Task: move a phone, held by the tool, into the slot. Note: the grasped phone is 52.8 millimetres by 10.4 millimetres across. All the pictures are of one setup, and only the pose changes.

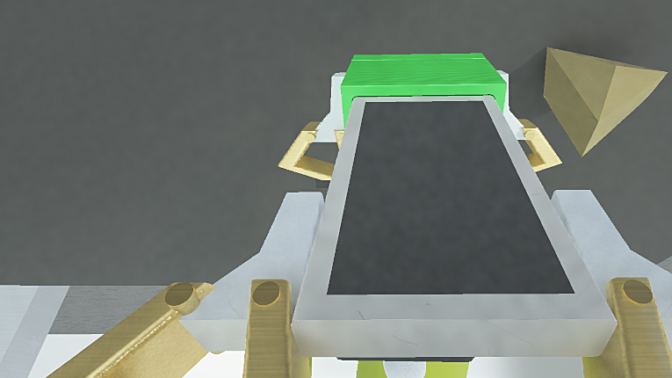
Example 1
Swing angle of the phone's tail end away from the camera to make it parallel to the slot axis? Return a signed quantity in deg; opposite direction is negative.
-2.9
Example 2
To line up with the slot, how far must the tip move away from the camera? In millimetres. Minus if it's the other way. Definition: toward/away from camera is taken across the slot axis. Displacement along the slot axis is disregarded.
0.4
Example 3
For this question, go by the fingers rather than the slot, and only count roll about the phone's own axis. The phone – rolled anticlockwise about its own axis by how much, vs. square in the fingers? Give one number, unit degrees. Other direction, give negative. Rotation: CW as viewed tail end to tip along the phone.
0.0

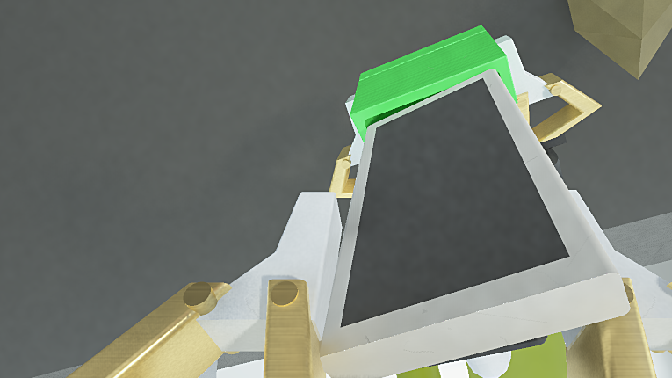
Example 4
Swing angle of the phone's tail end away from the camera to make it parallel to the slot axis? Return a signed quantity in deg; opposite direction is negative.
0.7
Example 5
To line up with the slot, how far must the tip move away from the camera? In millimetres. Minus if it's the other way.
0.2
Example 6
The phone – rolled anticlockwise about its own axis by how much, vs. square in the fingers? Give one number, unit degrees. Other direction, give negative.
26.5

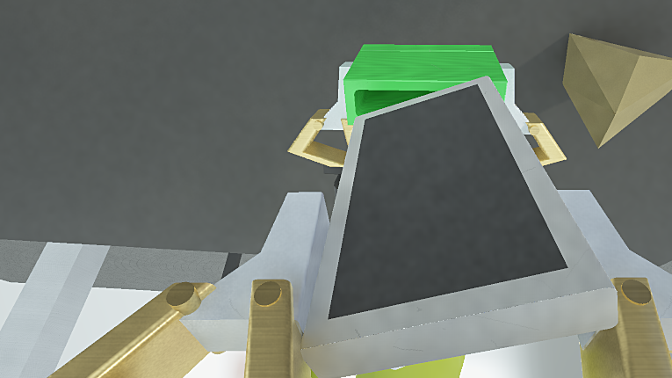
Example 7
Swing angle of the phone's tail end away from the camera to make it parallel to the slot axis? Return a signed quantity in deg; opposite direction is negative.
0.7
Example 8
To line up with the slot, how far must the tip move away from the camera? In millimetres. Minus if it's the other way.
0.0
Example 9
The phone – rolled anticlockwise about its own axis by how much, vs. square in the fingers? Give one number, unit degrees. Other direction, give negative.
17.8

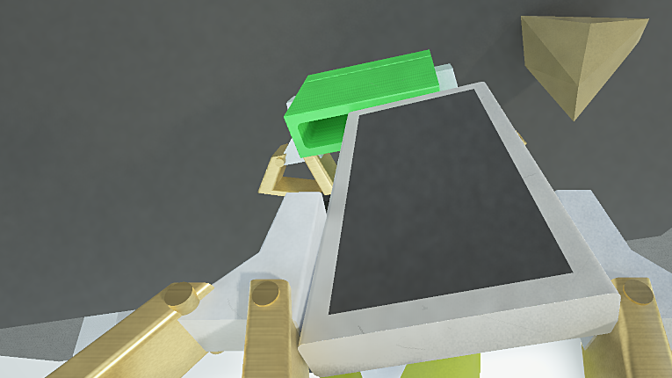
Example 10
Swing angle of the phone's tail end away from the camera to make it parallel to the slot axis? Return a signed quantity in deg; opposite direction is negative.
0.1
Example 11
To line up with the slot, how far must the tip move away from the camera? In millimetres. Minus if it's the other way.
7.8
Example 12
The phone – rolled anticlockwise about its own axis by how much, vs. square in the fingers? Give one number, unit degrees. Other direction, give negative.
12.4

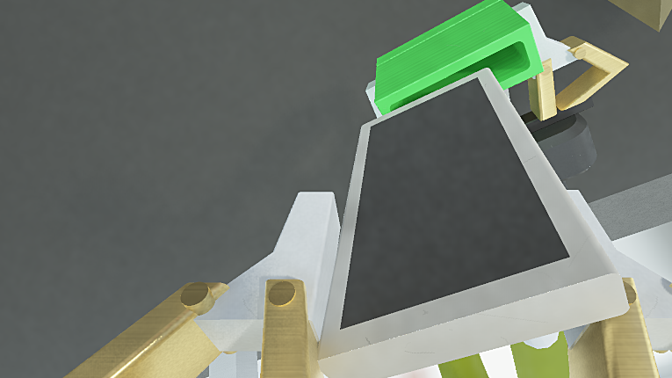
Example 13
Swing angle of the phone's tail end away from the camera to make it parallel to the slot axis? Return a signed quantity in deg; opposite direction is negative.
3.2
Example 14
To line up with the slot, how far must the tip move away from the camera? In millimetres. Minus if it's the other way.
-2.9
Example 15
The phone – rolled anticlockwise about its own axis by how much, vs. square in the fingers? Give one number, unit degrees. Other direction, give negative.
25.7
